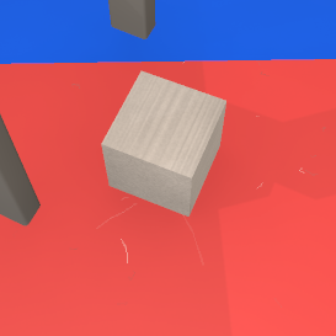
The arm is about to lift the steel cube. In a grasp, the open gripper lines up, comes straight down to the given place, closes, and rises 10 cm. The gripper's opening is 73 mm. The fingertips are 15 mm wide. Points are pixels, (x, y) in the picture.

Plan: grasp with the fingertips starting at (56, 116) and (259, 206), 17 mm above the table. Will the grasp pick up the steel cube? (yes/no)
yes
